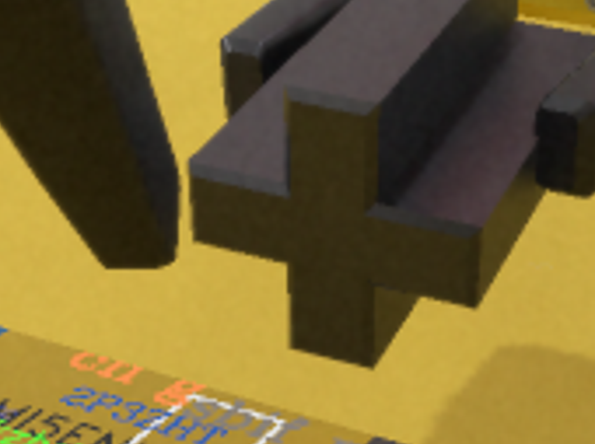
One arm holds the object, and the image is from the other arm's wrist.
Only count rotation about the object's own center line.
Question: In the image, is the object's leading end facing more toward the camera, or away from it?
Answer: Toward
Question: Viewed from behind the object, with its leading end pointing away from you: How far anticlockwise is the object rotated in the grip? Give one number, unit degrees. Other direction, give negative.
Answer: 5
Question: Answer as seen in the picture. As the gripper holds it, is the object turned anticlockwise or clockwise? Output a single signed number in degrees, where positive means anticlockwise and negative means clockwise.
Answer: -5
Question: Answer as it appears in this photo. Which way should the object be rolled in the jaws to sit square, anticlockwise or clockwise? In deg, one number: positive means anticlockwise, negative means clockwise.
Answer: 5
